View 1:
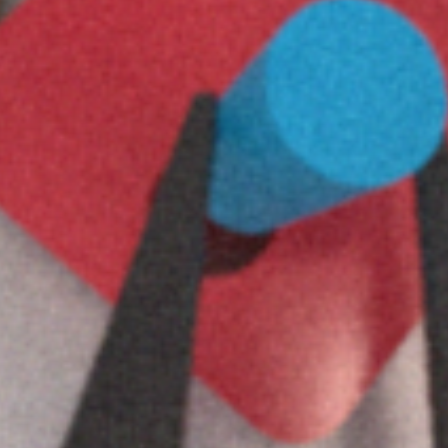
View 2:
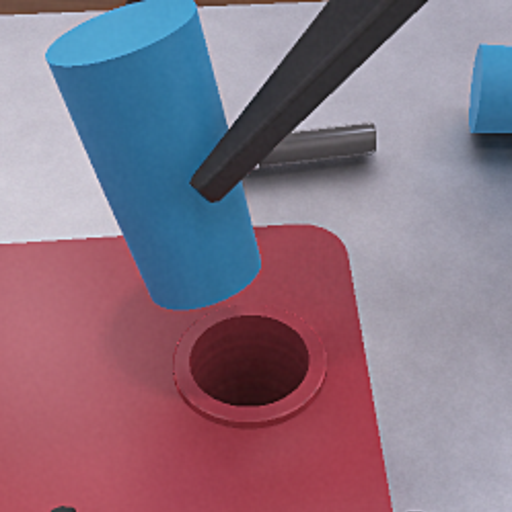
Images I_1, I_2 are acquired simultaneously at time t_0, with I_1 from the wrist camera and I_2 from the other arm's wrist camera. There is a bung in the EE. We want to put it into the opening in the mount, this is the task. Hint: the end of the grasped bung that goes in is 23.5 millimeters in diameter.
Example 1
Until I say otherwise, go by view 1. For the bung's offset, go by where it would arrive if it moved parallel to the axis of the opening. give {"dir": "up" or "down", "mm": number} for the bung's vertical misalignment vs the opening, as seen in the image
{"dir": "up", "mm": 3.5}
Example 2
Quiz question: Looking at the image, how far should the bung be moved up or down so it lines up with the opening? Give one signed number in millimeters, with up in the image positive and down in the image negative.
-3.5 mm
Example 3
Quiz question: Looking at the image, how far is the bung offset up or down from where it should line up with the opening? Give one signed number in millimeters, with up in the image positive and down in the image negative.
+3.5 mm
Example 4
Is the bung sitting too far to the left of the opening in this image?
No
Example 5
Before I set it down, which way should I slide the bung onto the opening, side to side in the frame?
Left
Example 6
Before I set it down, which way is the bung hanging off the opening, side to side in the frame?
Right
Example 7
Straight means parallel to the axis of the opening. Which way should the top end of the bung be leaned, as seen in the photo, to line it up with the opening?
Left
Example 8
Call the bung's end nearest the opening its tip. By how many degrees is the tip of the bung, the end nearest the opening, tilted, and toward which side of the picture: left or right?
21° to the left
